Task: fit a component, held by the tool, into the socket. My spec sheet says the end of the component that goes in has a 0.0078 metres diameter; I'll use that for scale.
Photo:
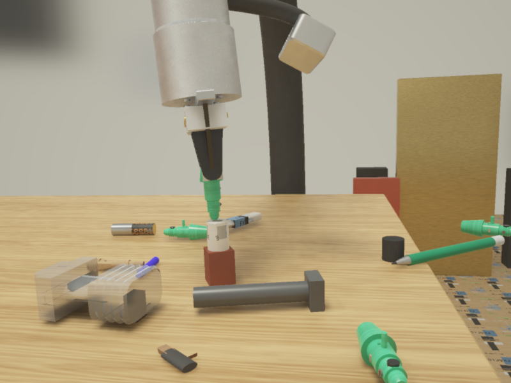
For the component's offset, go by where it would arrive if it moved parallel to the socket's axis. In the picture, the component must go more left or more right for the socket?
More right
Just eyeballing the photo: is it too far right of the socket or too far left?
It's too far left.
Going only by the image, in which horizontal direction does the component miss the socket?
Leftward
